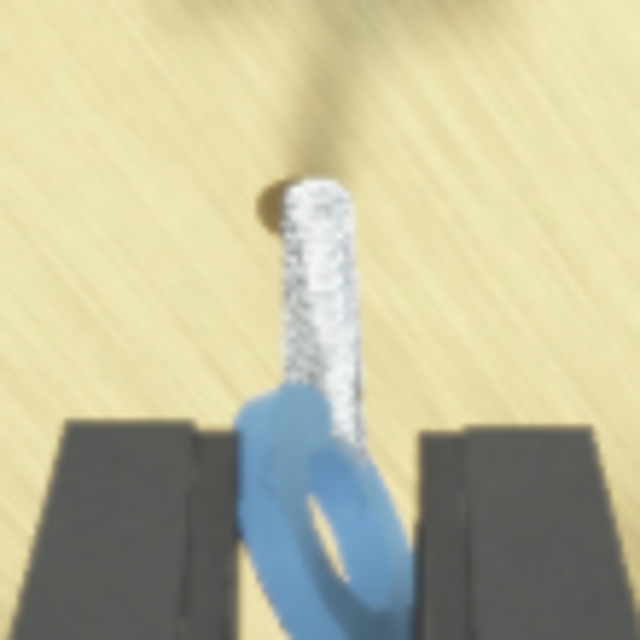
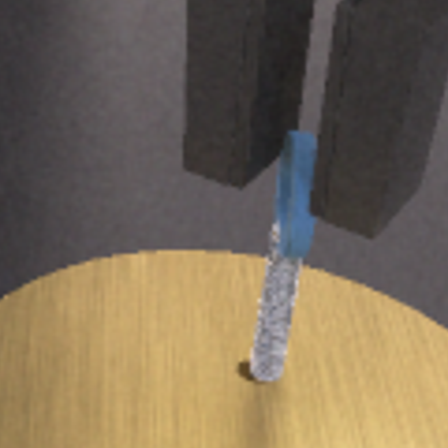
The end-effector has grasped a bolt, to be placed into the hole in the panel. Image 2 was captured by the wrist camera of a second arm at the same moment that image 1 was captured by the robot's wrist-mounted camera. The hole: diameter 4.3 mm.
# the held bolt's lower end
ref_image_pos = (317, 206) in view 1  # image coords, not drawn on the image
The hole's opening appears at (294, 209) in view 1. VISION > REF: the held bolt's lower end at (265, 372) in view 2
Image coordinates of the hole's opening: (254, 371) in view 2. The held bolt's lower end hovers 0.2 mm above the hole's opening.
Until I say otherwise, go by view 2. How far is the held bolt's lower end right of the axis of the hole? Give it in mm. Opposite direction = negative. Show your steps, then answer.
Tip at (265, 372), hole at (254, 371)
Gap along the axis ≈ 0.2 mm
Pushed straight in, it lands at (265, 373)
Its miss has a component of 11.1 px right
Scale that way ≈ 8.6 px/mm
Offset = 11.1 / 8.6 = 1.3 mm
So: +1.3
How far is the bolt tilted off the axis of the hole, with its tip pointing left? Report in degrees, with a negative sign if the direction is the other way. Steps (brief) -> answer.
Tip at (265, 372)
30 mm back along its center line: (303, 148)
If it were straight, that would be at (295, 145)
The difference has a component of 8.4 px right
At about 9.1 px/mm, that's 8.4 / 9.1 = 0.9 mm
Its back end leans asin(0.9 / 30) = 2° that way, so its tip points left
So: +2
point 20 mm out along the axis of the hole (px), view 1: (285, 476)
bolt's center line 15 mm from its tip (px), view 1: (323, 399)
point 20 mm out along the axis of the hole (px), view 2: (273, 222)
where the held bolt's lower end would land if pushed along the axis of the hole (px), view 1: (317, 203)
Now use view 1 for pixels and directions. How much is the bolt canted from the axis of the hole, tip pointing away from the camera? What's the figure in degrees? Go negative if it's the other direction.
0
